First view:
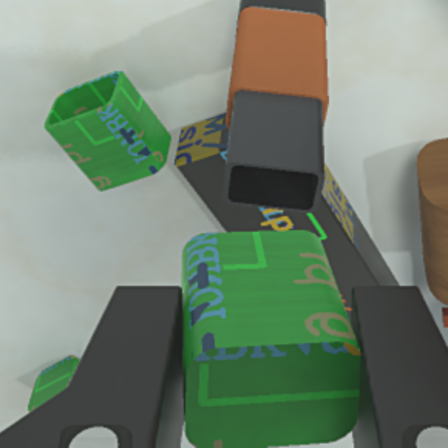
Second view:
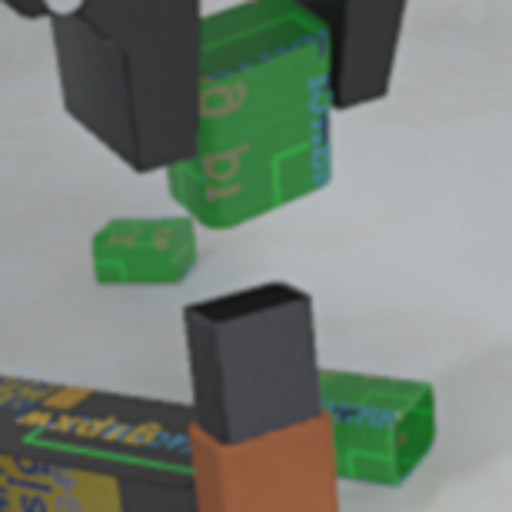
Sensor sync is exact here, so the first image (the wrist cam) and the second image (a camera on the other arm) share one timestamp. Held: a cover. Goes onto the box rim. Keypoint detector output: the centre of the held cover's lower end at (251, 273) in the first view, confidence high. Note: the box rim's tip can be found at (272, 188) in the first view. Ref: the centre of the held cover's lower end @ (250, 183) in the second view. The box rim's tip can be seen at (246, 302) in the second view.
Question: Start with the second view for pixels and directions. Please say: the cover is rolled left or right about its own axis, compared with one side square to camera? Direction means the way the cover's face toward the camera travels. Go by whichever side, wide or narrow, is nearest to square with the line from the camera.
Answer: right
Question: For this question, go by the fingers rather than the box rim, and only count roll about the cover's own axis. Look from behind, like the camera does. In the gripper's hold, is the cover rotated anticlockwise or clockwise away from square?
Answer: It's rotated clockwise by 3 degrees.
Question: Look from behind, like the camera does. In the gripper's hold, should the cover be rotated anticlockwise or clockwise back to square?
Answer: It should be rotated anticlockwise by 3 degrees.
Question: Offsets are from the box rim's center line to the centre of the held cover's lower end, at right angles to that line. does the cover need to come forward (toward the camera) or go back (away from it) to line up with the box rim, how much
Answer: forward, 1.1 mm
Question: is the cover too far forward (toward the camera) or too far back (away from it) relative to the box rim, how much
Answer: too far back, 1.1 mm
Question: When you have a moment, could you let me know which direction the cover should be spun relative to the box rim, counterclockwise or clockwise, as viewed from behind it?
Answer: Clockwise
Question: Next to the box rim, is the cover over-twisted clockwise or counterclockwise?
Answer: counterclockwise
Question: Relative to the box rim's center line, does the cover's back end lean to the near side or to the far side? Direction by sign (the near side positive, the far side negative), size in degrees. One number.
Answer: 21
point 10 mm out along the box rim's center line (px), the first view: (270, 236)
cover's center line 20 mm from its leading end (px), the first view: (270, 374)
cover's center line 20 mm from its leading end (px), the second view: (240, 60)
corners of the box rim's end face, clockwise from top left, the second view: (178, 307), (280, 278), (316, 297), (210, 327)
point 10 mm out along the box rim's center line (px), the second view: (239, 236)
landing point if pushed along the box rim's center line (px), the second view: (262, 298)
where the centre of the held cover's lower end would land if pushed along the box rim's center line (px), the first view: (258, 186)
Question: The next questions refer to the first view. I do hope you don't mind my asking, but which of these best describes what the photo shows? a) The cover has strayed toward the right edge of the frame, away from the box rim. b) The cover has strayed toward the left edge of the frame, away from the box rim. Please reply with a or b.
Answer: b
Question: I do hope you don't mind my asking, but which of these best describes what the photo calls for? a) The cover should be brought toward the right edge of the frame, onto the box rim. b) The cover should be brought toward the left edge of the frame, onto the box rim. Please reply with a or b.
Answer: a
